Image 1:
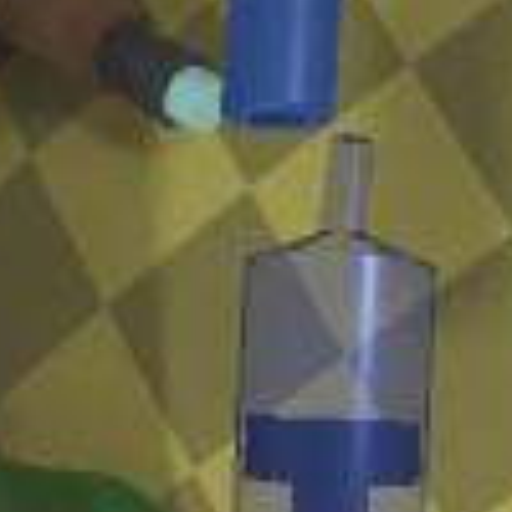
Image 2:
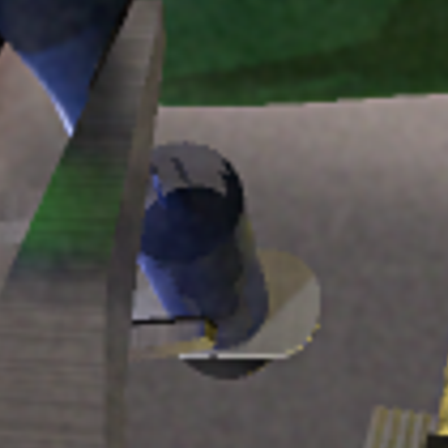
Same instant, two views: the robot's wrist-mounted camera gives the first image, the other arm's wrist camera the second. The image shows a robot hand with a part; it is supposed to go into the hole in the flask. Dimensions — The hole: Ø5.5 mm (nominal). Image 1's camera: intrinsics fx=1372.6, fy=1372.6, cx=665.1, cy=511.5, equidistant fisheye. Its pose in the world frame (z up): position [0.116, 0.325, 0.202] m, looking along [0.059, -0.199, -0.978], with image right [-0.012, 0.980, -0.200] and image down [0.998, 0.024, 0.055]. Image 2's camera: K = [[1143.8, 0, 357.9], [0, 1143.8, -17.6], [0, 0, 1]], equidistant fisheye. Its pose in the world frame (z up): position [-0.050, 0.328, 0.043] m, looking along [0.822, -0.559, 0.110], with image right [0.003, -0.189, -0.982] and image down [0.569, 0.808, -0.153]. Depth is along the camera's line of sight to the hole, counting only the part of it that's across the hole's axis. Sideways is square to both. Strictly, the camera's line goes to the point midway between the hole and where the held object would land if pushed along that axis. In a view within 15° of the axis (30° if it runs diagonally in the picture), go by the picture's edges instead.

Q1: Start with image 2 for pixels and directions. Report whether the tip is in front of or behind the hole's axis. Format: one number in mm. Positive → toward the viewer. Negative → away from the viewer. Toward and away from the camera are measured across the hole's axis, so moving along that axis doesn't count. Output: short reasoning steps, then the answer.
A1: Image 2: tip at (165, 166), hole at (110, 131)
Image 1: tip at (350, 138), hole at (277, 119)
Let g be the gap along the axis, d the offset away from image 2's camera, and s the offset to the right in image 2
s ≈ 5.4 mm
In image 2 it looks 7.1 mm out along the axis: 0.49 g - 0.87 d + 0.03 s = 7.1
In image 1 it looks 1.6 mm out along the axis: 0.97 g - 0.03 d + 0.22 s = 1.6
Solving: g = 0.2 mm, d = -7.9 mm
Final answer: +7.9

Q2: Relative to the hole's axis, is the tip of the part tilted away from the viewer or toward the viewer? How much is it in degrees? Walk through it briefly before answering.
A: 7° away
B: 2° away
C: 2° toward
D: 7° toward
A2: Tip at (165, 166)
50 mm back along its center line: (209, 280)
If it were straight, that would be at (208, 290)
The difference has a component of 9.2 px away from the viewer
At about 5.37 px/mm, that's 9.2 / 5.37 = 1.7 mm
Its back end leans asin(1.7 / 50) = 2° that way, so its tip points toward the viewer
Final answer: C
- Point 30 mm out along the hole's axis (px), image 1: (268, 445)
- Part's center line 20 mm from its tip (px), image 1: (337, 343)
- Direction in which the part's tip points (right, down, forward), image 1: [0.05, -1.00, -0.06]
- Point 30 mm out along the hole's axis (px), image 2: (145, 217)
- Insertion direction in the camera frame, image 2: [0.00, -0.57, -0.82]
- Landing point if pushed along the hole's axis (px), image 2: (165, 166)
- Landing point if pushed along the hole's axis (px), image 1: (350, 136)
